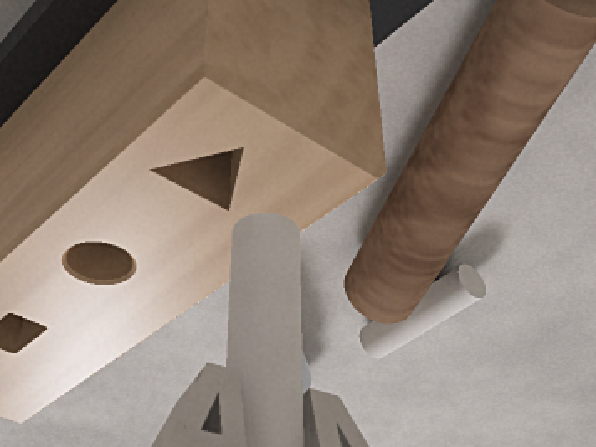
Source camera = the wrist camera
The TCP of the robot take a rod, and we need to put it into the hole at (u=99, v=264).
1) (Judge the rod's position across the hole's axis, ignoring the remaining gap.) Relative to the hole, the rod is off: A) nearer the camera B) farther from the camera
A

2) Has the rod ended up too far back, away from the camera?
No

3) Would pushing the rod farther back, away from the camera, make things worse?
No

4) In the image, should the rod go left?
Yes
